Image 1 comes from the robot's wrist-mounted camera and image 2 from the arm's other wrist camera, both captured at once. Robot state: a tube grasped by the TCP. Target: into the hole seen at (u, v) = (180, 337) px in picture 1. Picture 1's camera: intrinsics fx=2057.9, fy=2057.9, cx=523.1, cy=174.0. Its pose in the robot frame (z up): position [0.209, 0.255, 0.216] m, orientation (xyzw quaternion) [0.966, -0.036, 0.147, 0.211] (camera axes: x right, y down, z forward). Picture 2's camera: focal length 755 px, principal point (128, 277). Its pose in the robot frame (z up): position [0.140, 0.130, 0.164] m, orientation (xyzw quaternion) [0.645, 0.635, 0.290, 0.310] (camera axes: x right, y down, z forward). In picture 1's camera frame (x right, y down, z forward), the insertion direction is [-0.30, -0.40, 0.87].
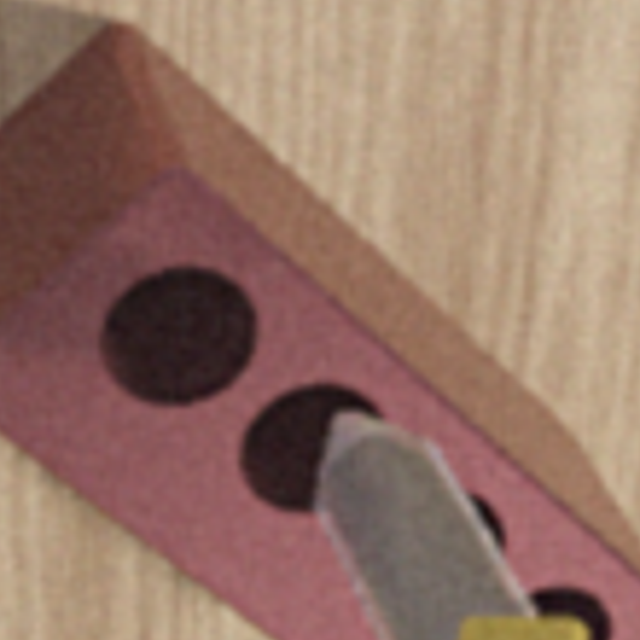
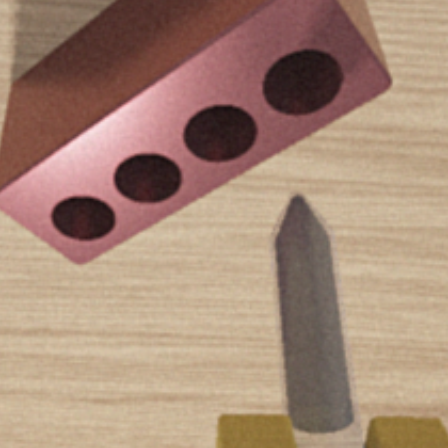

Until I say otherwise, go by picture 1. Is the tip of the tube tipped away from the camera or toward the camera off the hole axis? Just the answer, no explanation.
toward
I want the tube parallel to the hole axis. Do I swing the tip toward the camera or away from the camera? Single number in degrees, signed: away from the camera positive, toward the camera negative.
3
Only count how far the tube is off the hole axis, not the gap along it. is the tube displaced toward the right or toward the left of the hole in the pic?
toward the right
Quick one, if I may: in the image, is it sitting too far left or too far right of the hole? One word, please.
right
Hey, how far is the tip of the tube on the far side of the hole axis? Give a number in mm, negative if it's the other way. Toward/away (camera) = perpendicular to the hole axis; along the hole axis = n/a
4.5
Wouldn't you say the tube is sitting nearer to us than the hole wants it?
No
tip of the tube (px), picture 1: (347, 426)
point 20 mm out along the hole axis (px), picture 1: (216, 444)
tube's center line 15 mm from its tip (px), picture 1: (398, 519)
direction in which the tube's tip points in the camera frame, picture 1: [-0.36, -0.42, 0.84]
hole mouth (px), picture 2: (302, 83)
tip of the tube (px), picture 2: (297, 195)
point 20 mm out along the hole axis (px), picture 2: (317, 153)
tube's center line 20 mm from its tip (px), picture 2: (306, 281)
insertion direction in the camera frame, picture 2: [0.02, -0.77, 0.64]
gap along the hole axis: 18.2 mm
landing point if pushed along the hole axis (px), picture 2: (285, 133)
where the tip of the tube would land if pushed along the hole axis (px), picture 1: (305, 332)
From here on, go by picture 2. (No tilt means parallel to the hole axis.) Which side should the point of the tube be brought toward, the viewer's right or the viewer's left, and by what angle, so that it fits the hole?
The viewer's left, 3°
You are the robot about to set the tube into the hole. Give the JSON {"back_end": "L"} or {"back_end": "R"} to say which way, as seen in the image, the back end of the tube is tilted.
{"back_end": "L"}
